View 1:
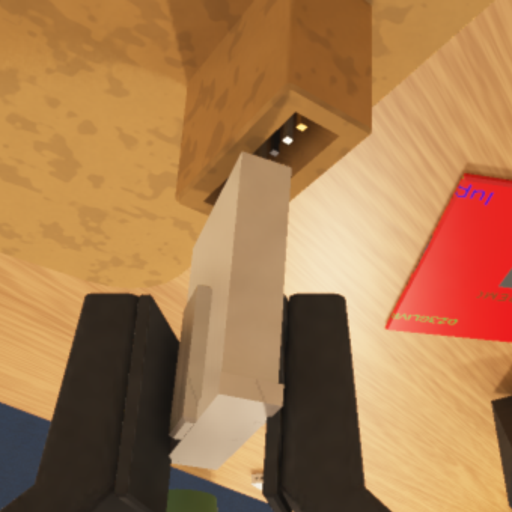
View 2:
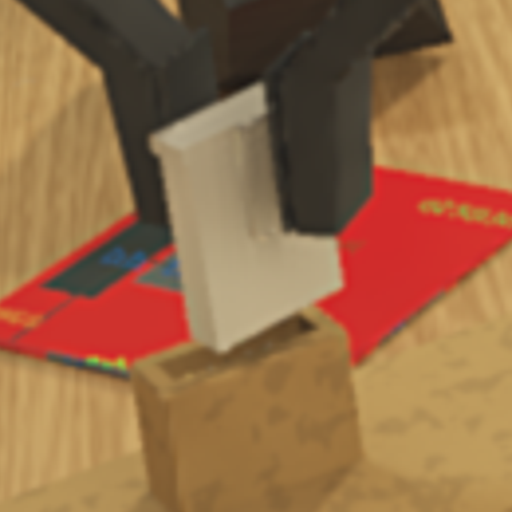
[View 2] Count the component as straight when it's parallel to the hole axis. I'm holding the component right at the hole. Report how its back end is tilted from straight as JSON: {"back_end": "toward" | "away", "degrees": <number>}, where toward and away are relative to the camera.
{"back_end": "toward", "degrees": 2}
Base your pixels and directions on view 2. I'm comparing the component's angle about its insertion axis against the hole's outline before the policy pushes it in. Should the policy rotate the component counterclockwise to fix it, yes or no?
No.
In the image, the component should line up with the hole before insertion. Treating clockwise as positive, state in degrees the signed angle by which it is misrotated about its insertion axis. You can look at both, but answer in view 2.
-13°
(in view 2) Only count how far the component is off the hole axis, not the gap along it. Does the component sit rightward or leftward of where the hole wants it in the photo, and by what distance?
Rightward, 4 mm
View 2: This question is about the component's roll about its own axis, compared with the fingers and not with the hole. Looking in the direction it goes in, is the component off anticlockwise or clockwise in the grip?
clockwise
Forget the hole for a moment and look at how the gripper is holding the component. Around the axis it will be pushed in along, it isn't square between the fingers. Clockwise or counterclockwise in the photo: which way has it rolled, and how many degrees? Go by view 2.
clockwise, 28 degrees
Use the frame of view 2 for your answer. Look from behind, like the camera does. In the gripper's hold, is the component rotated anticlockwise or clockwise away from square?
It's rotated clockwise by 28 degrees.
